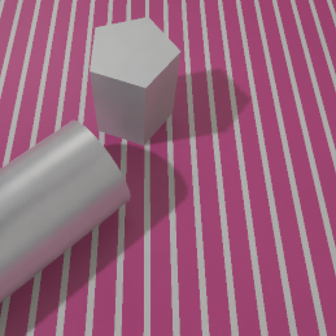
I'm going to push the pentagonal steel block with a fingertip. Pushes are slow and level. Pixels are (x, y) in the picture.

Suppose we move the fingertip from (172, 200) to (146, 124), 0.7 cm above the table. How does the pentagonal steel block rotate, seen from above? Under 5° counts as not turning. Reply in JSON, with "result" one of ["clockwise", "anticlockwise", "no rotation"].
{"result": "no rotation"}
